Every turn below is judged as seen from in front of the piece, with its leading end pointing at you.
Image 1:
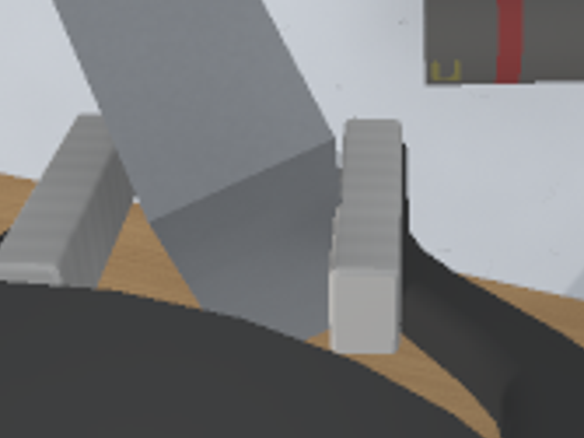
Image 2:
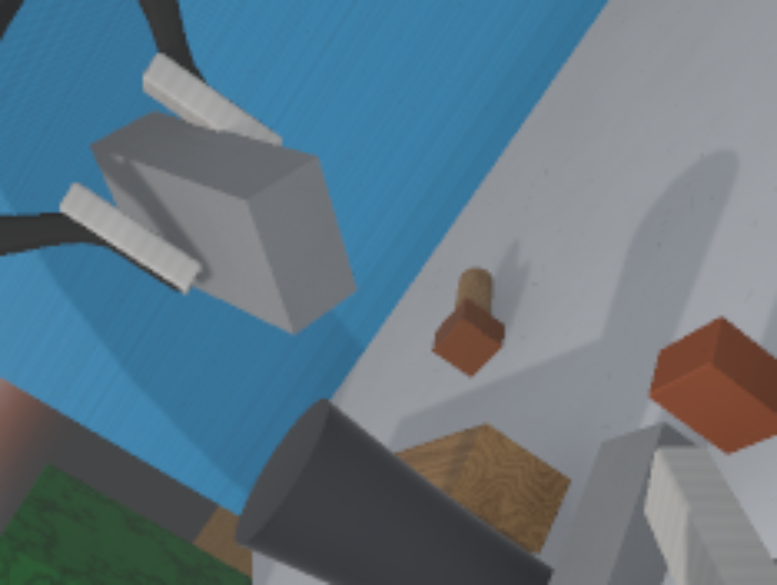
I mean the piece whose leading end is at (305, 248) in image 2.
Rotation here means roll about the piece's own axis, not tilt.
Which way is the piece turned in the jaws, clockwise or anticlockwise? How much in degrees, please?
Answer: 27.8 degrees clockwise
